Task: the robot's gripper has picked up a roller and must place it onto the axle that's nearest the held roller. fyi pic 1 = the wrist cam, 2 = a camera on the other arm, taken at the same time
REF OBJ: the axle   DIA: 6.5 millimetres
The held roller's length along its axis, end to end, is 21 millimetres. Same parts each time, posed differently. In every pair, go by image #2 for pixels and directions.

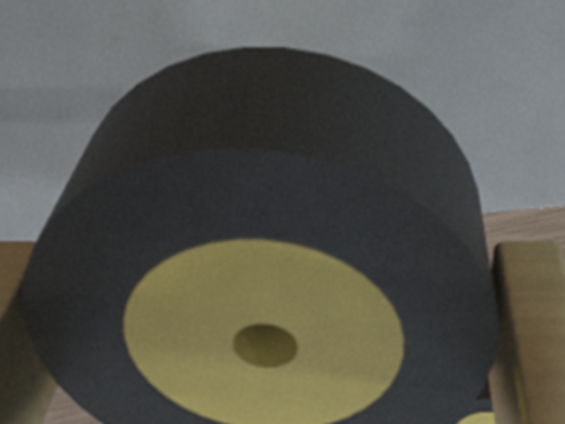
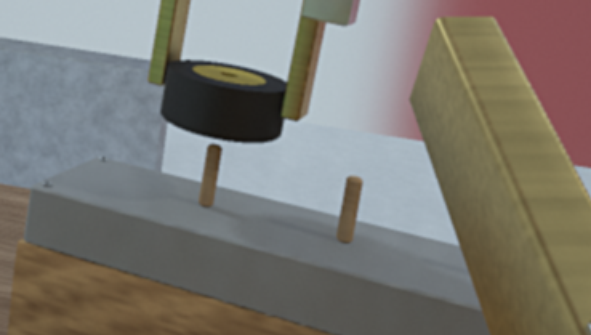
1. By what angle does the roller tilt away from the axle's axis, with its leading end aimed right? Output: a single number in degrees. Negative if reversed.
-1
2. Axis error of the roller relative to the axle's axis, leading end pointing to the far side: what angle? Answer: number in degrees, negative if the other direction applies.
4
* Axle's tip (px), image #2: (215, 144)
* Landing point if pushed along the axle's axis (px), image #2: (216, 144)
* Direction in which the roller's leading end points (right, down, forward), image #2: [-0.17, 0.98, 0.15]

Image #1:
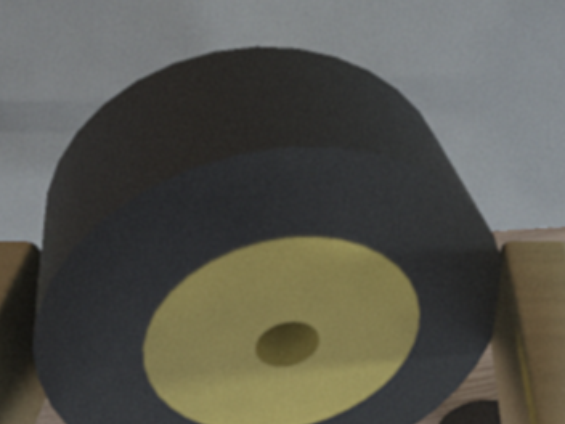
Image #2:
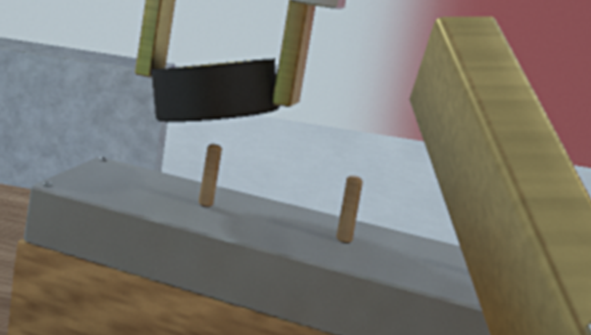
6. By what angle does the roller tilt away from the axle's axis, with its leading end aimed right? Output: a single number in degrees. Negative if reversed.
15
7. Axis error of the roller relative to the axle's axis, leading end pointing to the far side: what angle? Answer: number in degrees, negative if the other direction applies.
-5
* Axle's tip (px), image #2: (215, 144)
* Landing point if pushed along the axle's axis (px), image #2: (212, 145)
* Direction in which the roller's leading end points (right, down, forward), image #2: [0.09, 1.00, -0.03]

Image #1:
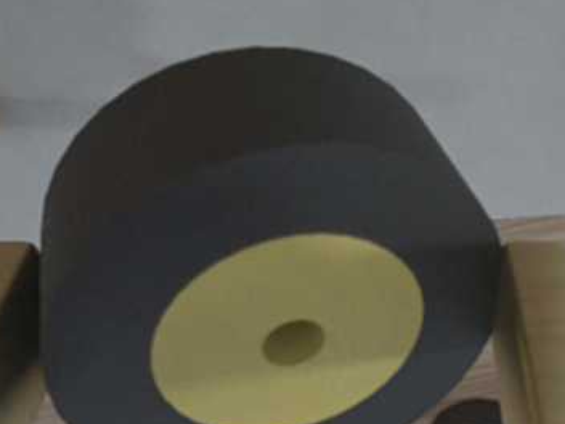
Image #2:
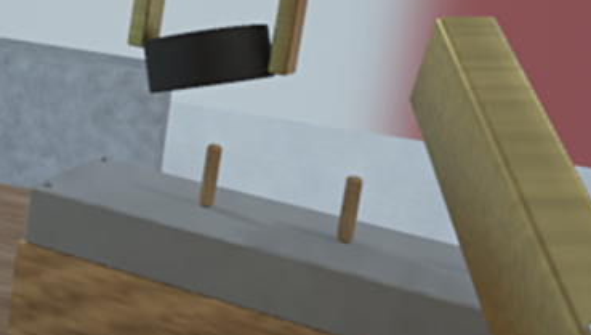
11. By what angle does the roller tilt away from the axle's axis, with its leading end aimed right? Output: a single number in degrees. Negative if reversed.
17
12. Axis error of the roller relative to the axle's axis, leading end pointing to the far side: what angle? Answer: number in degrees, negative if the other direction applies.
-7
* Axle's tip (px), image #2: (215, 144)
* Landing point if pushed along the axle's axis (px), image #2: (202, 146)
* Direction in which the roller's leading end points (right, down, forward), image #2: [0.14, 0.99, -0.06]

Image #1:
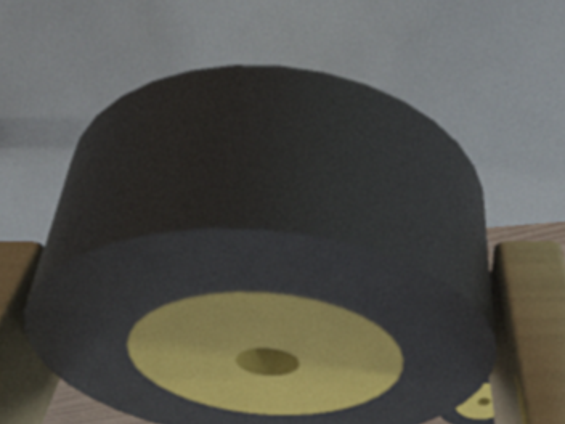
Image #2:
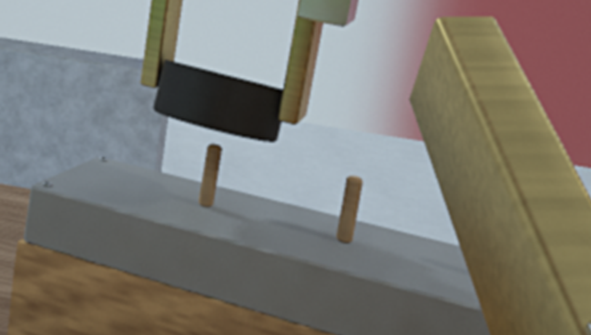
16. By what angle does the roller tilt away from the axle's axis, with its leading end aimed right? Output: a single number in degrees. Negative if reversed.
-5
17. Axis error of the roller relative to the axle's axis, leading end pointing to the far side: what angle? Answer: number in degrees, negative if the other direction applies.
-7
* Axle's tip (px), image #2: (215, 144)
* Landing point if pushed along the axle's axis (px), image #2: (210, 149)
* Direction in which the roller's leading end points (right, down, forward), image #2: [-0.25, 0.97, -0.04]
